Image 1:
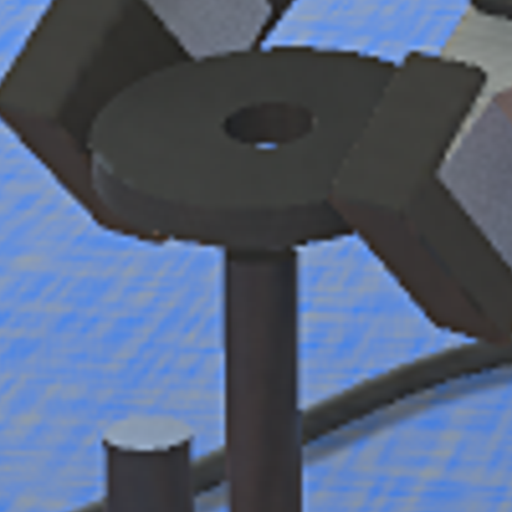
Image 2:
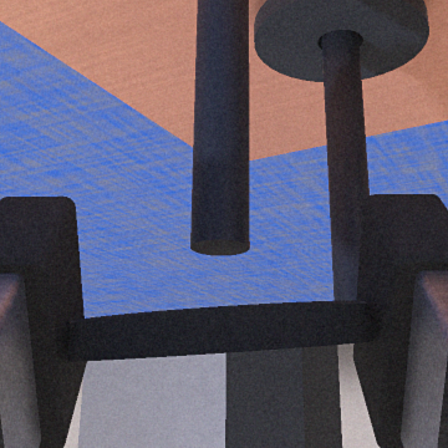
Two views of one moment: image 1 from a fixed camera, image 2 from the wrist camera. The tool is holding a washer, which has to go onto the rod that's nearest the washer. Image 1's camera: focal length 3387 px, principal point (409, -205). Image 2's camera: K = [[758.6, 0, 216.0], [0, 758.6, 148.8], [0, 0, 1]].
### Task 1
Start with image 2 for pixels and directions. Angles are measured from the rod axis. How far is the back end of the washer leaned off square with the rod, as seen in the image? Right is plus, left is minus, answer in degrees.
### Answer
4°
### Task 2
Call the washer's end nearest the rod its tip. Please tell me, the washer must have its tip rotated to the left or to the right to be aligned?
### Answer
To the right.
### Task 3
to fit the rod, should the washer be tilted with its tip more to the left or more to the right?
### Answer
right
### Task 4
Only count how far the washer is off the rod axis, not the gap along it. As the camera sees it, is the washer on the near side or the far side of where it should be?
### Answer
the near side
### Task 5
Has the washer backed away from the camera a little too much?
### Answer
No
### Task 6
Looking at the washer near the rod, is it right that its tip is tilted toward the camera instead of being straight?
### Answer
Yes
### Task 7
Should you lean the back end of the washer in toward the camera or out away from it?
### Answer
toward
